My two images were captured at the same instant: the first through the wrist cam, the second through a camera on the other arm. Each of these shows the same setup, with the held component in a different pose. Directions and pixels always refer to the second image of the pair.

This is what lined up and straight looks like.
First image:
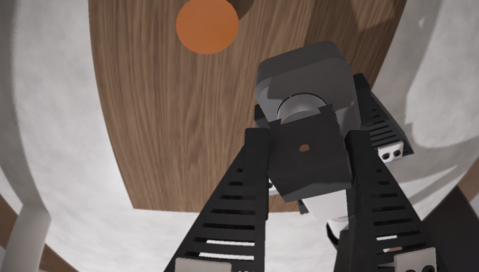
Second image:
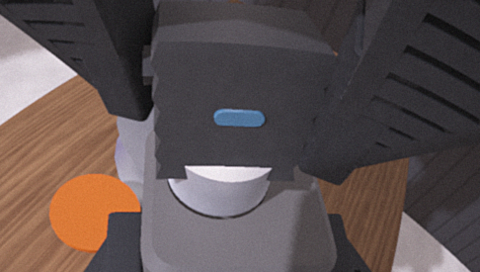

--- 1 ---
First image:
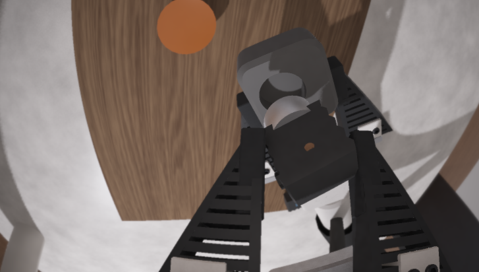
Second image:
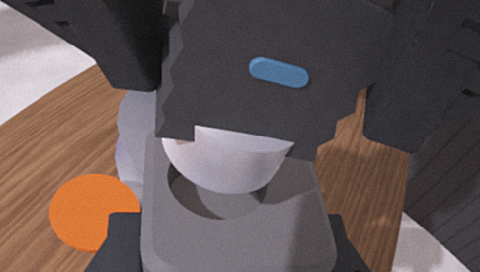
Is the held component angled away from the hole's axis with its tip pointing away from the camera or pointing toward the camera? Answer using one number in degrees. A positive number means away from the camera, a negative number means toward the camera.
+1.0
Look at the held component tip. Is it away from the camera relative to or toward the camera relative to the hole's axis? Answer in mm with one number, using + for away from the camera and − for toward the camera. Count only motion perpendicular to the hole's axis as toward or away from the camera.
-3.8
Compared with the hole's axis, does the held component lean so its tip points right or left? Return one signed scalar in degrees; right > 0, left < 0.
-10.5
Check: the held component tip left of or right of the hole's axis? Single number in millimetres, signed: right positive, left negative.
-0.7
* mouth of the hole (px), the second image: [218, 176]

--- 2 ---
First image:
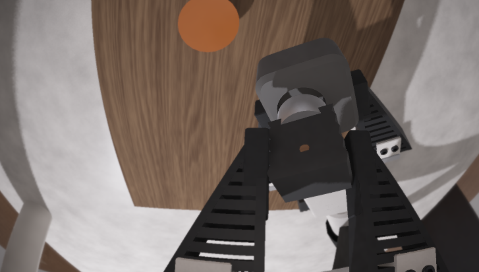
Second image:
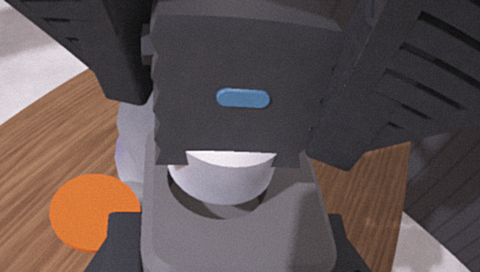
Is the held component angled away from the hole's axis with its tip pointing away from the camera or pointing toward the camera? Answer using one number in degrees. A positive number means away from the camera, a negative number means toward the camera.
0.0
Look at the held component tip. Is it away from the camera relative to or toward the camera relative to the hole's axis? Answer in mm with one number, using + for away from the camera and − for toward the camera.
0.0
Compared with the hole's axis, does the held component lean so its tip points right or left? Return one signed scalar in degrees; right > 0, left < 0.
0.0
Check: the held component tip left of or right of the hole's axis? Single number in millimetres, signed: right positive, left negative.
0.0
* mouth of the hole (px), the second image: [218, 176]

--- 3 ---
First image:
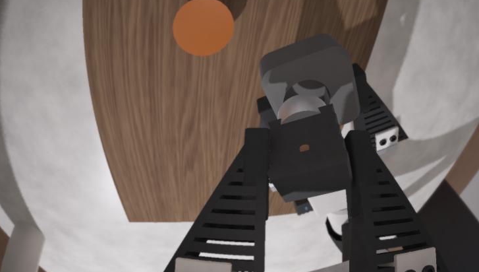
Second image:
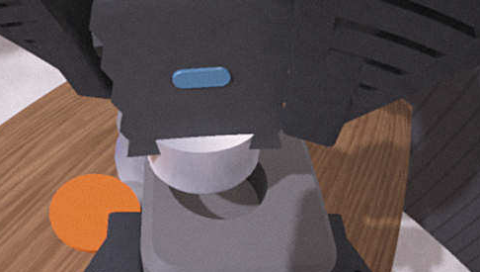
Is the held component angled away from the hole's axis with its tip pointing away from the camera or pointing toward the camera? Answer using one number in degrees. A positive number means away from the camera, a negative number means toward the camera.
+1.6
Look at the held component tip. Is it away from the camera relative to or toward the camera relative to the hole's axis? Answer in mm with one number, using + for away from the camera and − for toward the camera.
-0.8
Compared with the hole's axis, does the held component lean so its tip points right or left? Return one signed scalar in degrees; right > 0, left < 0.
+5.9
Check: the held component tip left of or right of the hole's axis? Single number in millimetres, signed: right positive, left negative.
-3.9
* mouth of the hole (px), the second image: [218, 176]

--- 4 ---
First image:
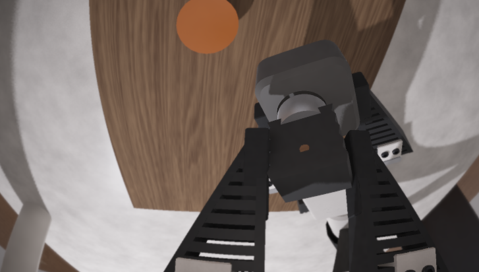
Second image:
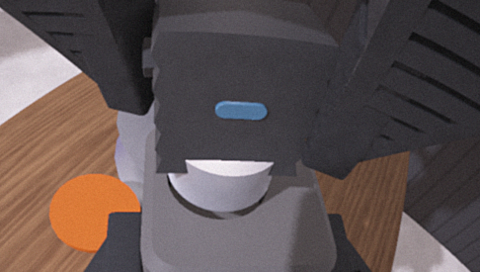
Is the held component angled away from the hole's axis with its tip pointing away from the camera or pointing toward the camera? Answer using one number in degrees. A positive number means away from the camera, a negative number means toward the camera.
0.0
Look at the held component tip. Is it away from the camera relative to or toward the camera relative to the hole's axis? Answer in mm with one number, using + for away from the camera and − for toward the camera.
+0.1
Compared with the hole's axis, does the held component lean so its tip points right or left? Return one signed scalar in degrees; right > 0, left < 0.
-0.1
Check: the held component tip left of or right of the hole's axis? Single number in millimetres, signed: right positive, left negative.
0.0
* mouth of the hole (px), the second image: [218, 176]

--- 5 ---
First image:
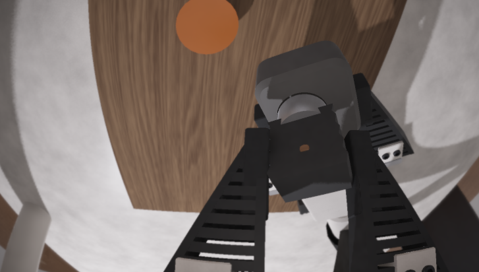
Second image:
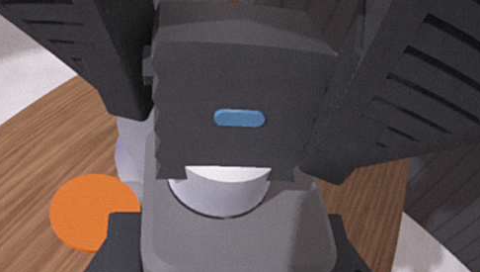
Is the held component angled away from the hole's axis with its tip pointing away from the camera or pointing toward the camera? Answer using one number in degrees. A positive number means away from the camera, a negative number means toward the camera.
0.0
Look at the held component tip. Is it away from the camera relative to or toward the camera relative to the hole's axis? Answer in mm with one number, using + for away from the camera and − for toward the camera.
0.0
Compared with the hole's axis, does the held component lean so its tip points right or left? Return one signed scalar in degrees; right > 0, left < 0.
-0.1
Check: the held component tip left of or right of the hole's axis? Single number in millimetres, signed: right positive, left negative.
0.0
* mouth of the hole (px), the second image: [218, 176]
